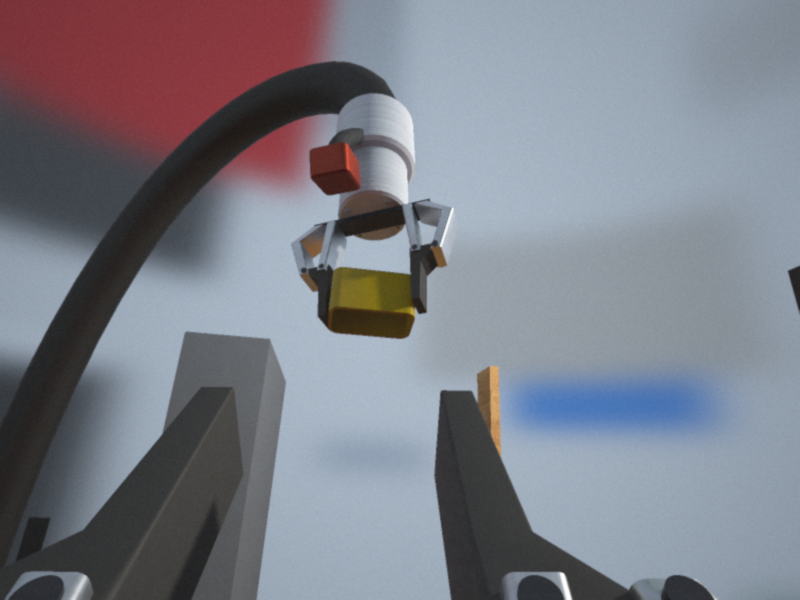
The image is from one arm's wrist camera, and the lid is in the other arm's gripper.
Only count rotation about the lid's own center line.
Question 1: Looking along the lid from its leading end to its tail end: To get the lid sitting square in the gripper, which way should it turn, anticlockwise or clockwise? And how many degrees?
anticlockwise, 25.5 degrees

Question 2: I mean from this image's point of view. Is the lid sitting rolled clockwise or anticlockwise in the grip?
clockwise

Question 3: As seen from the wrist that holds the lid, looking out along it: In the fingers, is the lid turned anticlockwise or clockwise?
anticlockwise
